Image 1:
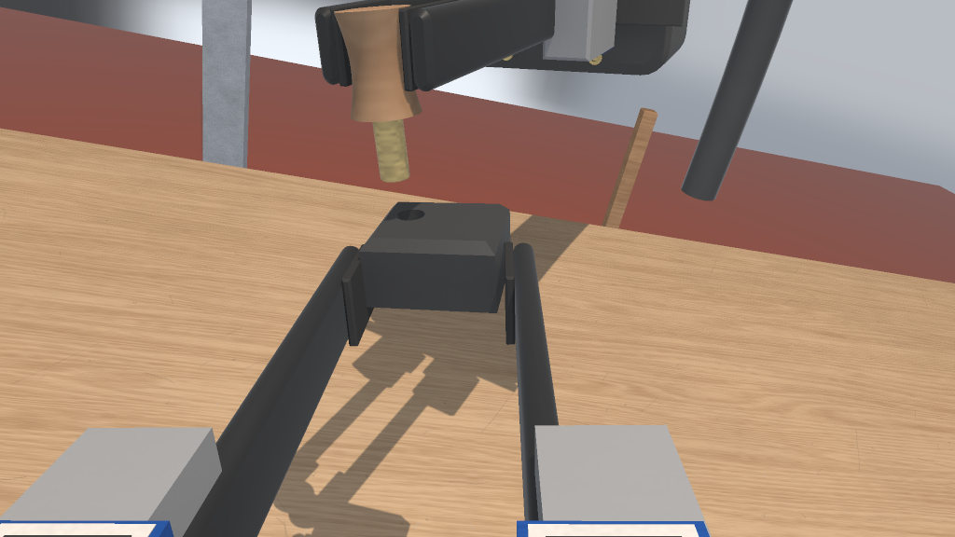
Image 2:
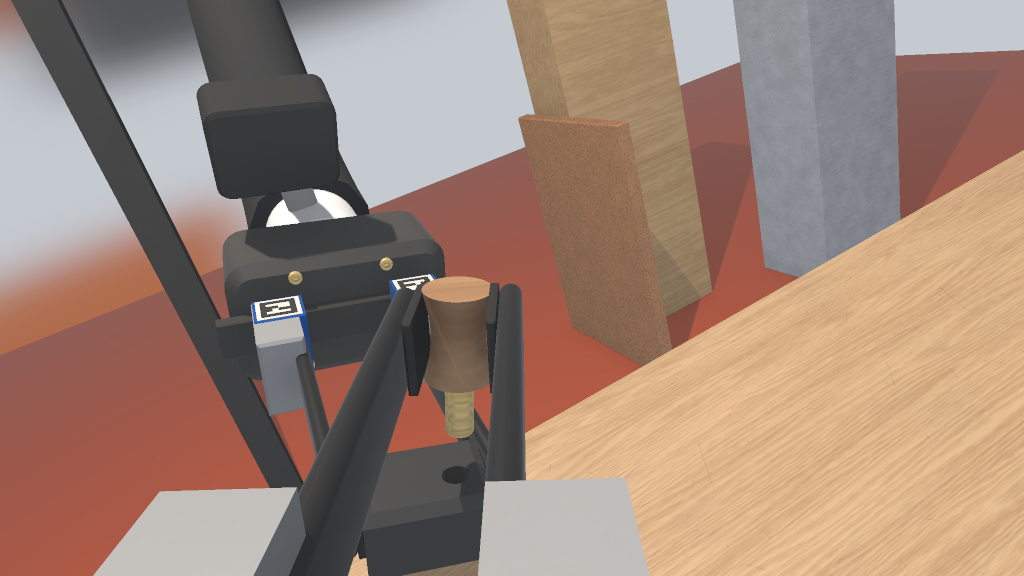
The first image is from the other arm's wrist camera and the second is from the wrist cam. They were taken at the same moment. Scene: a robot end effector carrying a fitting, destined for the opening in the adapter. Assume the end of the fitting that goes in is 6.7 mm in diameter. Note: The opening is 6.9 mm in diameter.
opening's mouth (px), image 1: [410, 214]
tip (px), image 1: [395, 177]
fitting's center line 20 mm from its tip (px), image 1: [383, 87]
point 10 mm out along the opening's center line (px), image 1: [406, 174]
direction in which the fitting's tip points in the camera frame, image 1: [0.07, 0.90, 0.43]
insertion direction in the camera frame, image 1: [0.04, 0.89, 0.45]
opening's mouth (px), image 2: [456, 474]
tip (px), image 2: [459, 430]
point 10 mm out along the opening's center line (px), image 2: [453, 438]
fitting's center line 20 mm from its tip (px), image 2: [458, 354]
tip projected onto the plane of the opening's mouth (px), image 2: [461, 466]
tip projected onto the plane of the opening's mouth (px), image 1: [399, 219]

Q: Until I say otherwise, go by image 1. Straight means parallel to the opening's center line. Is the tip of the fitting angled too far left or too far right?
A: Too far right

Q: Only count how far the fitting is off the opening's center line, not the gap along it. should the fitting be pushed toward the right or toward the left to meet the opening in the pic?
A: toward the right

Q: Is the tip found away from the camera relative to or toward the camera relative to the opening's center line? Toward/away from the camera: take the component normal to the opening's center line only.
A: toward

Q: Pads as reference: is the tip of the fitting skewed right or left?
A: right

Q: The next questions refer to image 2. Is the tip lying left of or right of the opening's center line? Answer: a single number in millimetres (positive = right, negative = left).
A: 1.5

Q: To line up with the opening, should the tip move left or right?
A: left
